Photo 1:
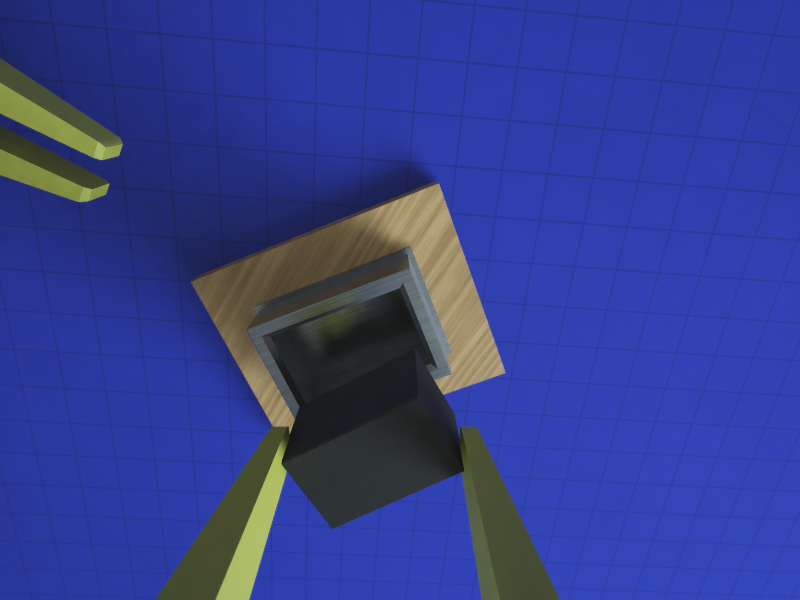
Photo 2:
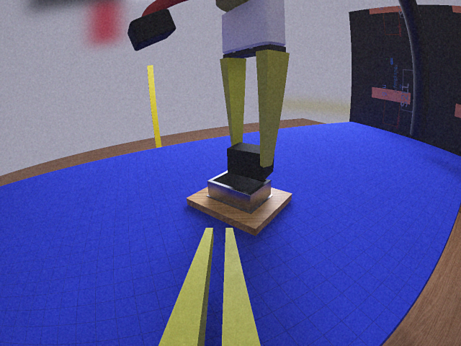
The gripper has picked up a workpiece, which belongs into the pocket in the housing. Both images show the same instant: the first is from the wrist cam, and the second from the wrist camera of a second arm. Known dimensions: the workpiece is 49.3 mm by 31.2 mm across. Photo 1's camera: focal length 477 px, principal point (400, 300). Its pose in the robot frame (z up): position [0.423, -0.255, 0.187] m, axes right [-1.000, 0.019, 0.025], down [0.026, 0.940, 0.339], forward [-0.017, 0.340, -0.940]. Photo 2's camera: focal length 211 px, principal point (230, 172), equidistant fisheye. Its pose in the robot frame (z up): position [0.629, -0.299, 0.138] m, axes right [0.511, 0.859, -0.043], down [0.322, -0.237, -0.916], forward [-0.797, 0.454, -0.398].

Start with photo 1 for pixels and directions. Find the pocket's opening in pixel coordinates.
(351, 352)
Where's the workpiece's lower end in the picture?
(377, 409)
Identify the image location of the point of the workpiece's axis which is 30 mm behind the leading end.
(373, 462)
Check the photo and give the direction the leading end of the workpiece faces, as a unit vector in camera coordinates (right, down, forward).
[0.00, -0.35, 0.94]
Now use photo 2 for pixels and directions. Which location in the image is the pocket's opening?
(239, 180)
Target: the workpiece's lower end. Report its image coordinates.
(250, 172)
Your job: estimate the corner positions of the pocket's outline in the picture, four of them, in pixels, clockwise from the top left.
(214, 180), (231, 171), (264, 180), (248, 191)
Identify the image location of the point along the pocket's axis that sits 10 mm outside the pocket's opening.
(238, 172)
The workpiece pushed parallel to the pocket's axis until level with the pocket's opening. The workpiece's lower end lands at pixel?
(250, 173)
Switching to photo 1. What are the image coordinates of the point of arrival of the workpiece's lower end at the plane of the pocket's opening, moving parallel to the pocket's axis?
(377, 407)
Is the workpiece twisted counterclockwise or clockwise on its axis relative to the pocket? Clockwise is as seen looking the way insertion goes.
counterclockwise
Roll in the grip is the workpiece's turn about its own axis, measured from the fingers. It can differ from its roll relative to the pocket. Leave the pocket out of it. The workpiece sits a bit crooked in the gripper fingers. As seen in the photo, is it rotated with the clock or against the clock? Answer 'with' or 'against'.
against
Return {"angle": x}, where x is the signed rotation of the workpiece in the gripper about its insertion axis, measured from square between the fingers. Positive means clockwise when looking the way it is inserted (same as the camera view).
{"angle": -29}
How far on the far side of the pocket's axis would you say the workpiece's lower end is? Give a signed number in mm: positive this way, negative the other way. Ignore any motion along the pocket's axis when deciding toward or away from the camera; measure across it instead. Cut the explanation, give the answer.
22
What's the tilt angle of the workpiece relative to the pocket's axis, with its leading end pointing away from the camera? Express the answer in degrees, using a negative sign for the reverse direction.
-1
